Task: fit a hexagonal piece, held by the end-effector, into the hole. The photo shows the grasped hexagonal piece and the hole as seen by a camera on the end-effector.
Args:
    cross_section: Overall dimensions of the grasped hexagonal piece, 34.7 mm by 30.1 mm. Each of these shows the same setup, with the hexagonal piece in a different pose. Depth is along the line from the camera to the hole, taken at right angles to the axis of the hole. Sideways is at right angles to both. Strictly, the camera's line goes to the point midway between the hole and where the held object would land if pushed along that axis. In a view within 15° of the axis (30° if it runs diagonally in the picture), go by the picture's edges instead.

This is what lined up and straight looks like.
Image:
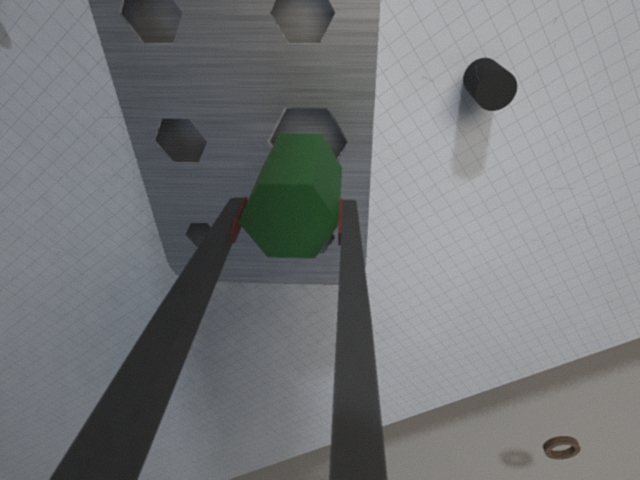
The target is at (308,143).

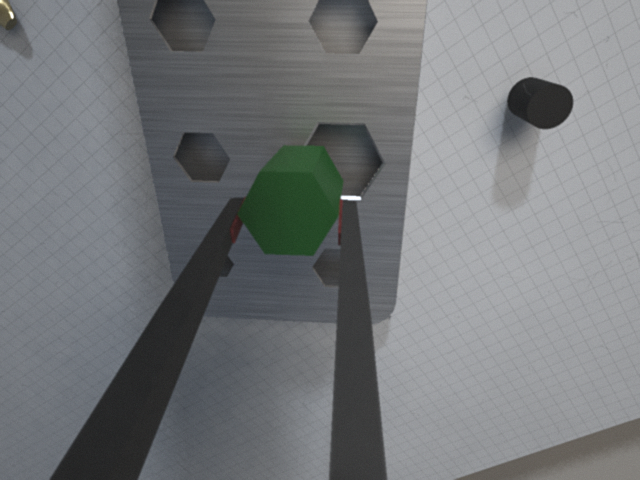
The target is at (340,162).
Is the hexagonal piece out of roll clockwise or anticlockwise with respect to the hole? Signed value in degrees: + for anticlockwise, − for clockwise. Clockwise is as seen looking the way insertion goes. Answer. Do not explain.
1

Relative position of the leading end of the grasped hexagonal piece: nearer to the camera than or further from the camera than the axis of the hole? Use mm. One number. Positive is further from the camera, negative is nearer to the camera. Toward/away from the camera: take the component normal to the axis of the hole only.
10

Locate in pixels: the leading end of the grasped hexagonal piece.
(304,179)

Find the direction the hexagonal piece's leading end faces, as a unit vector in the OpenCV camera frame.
[0.06, -0.39, 0.92]

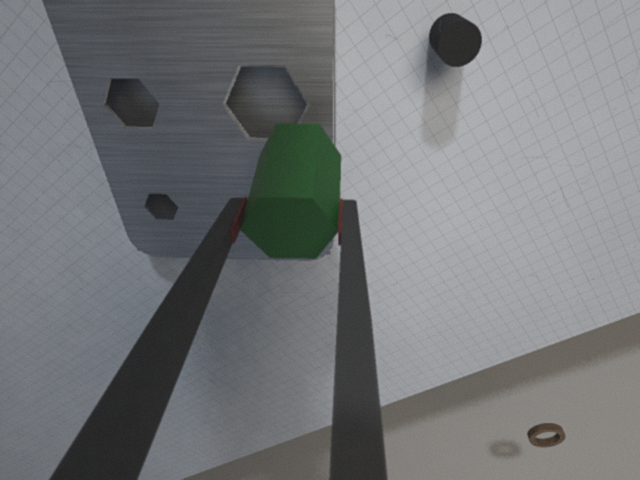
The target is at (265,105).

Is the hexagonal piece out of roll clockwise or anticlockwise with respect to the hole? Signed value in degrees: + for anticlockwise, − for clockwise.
0

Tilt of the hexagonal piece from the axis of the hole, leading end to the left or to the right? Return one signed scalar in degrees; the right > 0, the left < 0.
-5

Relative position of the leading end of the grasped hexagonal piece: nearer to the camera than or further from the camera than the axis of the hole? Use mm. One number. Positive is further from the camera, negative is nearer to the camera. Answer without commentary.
3

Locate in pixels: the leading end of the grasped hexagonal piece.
(300,154)

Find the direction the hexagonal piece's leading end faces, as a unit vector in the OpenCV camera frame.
[0.03, -0.72, 0.69]

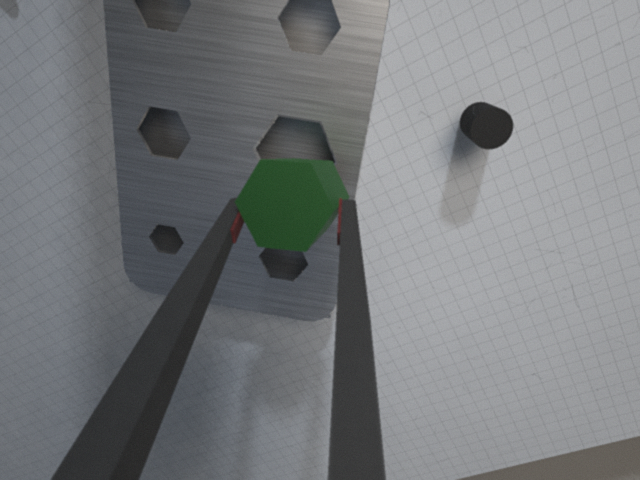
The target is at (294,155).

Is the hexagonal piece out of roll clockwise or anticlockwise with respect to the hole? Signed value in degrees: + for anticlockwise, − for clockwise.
6

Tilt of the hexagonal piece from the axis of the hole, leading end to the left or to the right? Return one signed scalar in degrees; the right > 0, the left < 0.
3

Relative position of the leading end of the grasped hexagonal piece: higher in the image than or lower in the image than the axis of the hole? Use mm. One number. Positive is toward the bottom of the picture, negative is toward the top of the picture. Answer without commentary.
13

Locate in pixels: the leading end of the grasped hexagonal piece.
(311,193)

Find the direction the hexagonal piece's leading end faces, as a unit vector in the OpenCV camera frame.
[0.16, -0.18, 0.97]

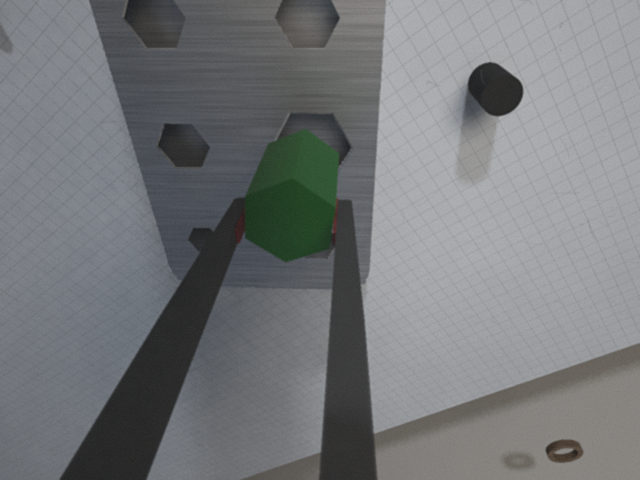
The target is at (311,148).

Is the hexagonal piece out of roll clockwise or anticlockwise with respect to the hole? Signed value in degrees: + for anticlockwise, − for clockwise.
22

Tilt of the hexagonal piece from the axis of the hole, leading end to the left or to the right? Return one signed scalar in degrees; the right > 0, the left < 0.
0

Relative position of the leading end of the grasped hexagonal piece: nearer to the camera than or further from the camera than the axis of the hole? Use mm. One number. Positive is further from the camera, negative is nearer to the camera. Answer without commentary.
-1

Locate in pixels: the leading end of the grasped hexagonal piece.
(301,167)

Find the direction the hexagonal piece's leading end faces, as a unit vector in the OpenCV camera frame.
[0.04, -0.56, 0.82]

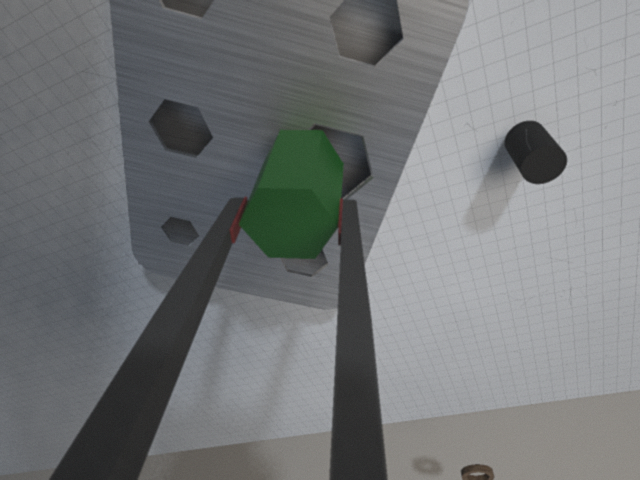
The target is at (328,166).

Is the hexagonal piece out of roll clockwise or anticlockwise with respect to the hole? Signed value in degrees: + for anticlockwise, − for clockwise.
15

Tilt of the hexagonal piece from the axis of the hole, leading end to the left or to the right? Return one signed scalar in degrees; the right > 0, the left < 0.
0

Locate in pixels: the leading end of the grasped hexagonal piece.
(303,162)

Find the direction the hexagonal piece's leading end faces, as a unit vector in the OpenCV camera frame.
[0.06, -0.62, 0.78]

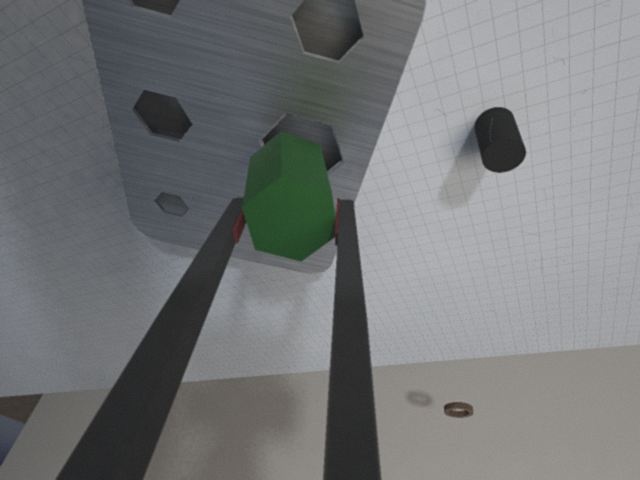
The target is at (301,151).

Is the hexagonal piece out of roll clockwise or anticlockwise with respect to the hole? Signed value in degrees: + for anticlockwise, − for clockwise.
-9

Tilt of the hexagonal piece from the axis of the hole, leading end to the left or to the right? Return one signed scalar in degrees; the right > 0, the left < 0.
-8

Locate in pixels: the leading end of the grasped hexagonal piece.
(289,169)

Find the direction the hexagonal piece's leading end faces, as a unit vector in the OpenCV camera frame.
[-0.11, -0.53, 0.84]
